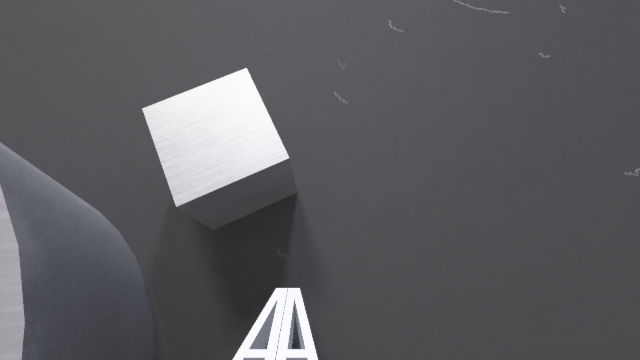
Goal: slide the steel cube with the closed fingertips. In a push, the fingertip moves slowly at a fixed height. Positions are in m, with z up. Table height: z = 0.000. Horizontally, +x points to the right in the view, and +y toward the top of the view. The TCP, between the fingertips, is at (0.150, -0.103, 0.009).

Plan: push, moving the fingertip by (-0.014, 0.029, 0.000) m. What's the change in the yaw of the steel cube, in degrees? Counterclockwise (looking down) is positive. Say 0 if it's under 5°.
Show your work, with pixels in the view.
The push goes from (288, 294) to (246, 195).
In the view, it goes mostly up.
The center of mass is at (228, 155). Projected to the push's height, it's at (233, 162).
The push's line passes through the center of mass.
Pushing up, through the center of mass, slides it with almost no turn.
Answer: 0
